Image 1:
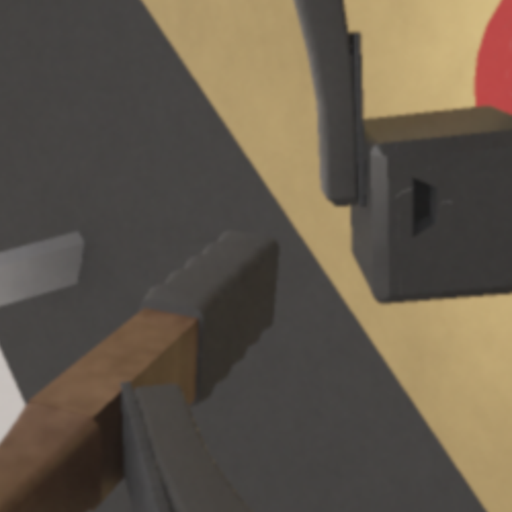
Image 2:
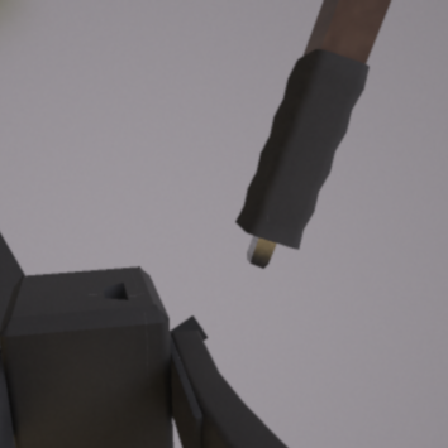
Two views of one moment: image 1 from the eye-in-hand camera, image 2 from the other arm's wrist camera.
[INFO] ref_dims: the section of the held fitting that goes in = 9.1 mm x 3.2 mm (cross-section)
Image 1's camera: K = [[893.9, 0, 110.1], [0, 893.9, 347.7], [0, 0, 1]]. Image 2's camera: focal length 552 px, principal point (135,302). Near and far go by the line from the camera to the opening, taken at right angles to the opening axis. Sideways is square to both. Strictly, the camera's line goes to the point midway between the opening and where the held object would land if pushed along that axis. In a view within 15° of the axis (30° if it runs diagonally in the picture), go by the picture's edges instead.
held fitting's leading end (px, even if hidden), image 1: (257,270)
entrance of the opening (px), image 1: (425,206)
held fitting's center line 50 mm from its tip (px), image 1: (136,385)
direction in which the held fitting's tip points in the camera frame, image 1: [0.45, -0.38, 0.81]
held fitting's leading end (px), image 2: (254,263)
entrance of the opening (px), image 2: (114,291)
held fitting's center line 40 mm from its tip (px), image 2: (333,57)
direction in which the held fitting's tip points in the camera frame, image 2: [-0.30, 0.91, 0.28]
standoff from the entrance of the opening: 0.8 mm
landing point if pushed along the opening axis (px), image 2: (254,266)
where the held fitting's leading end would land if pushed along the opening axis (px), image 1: (257,269)

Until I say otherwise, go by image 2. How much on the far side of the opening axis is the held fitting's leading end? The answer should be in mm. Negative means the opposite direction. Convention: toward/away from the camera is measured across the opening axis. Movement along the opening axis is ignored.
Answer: 13.8

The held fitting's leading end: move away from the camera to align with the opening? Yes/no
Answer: no

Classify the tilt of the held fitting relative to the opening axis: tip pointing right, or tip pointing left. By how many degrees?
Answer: left, 20°

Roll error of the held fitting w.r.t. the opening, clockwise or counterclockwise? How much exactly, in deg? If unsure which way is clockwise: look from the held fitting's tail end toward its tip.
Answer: clockwise, 8°

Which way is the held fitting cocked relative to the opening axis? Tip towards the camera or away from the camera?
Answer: towards

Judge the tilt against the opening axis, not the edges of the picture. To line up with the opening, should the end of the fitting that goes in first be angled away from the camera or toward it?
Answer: away

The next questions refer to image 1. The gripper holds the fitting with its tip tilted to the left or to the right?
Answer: The tip is tilted to the right.

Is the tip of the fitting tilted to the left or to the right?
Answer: The tip is tilted to the right.
